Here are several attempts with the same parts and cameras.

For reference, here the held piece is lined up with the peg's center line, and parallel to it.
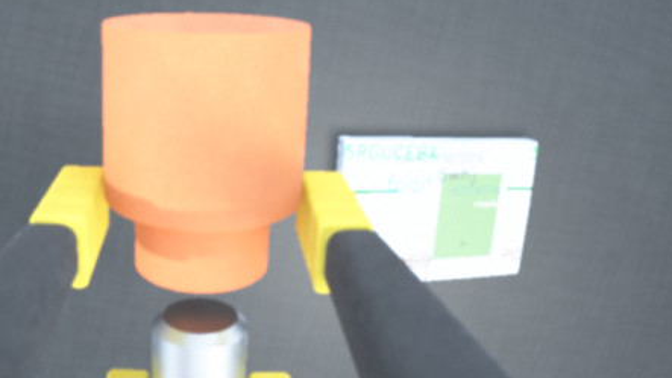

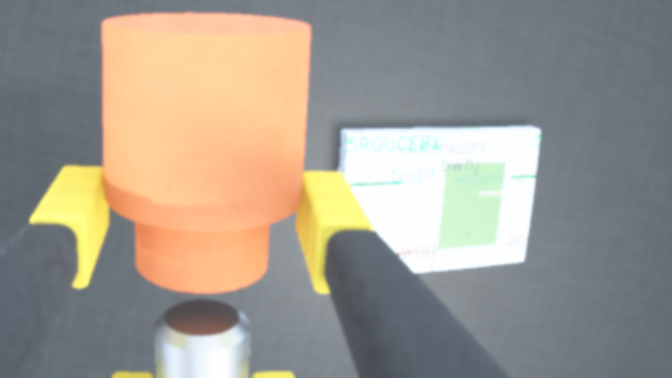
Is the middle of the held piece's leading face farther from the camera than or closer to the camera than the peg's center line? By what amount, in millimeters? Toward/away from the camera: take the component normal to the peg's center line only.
0 mm

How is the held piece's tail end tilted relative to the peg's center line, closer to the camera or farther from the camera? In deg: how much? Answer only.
farther, 0.5°
